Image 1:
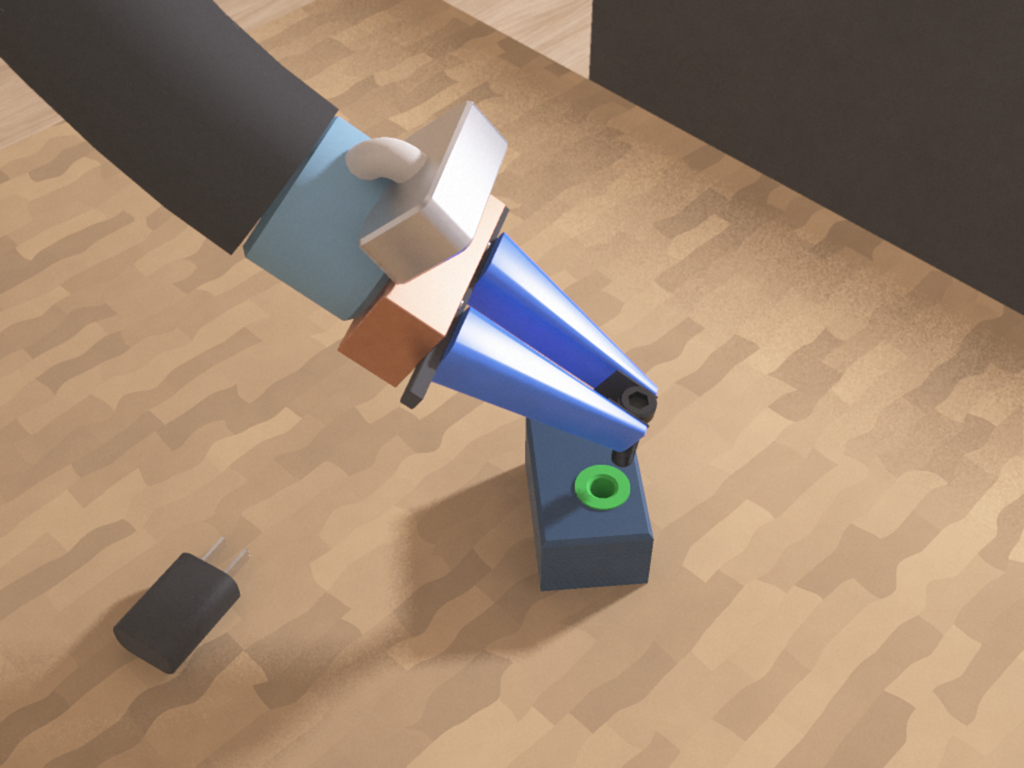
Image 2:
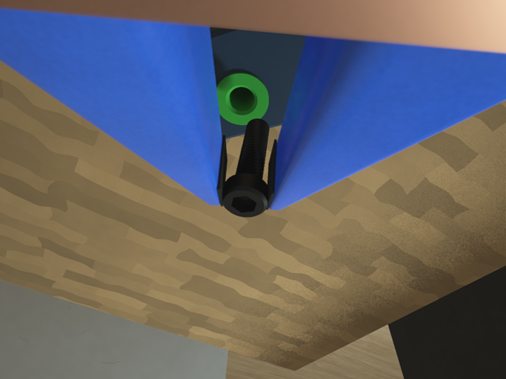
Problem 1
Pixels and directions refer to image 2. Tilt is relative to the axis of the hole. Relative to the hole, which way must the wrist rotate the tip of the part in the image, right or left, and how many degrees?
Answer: Left, 4 degrees
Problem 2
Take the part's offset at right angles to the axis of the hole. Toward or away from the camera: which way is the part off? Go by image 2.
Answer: Away from the camera
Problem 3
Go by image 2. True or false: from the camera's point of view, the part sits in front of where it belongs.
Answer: False
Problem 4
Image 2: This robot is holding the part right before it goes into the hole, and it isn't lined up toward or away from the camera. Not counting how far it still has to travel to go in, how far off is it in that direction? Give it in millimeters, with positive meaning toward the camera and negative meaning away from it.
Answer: -5.9 mm
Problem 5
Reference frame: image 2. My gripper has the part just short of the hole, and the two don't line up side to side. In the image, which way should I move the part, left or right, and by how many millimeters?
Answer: Left, 8.0 mm
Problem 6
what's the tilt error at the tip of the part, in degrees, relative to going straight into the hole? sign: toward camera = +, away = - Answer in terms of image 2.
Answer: +7°
